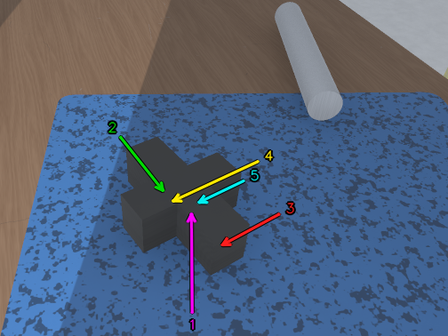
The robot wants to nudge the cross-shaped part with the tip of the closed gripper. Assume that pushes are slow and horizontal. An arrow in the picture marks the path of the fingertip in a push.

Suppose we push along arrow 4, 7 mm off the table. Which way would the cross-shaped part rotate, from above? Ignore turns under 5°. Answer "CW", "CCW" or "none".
CCW
